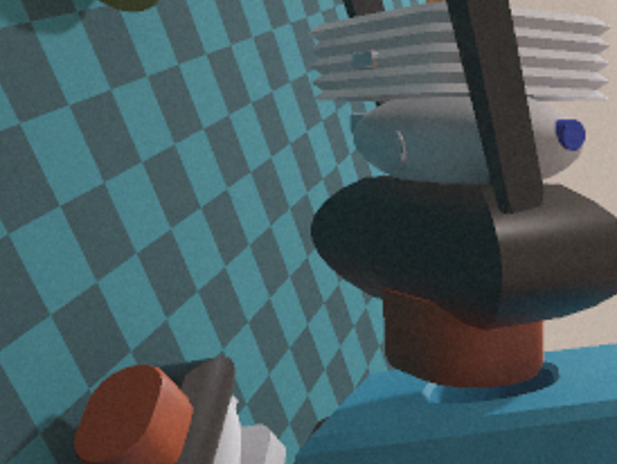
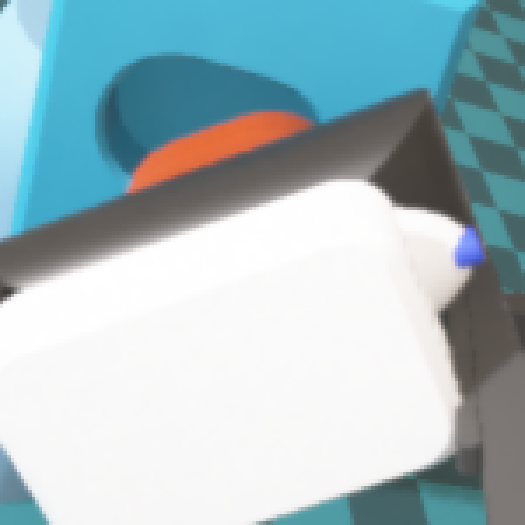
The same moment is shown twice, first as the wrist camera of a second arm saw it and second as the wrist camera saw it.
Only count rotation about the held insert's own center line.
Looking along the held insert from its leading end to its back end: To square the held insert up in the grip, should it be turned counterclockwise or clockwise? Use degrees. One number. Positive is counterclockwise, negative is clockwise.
+16.7
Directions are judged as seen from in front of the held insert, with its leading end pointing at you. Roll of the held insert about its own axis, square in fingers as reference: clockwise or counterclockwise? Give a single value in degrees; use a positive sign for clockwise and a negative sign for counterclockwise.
+16.7
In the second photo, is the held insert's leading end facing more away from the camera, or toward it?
Away
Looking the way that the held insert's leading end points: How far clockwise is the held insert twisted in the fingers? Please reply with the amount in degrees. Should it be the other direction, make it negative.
-16.7
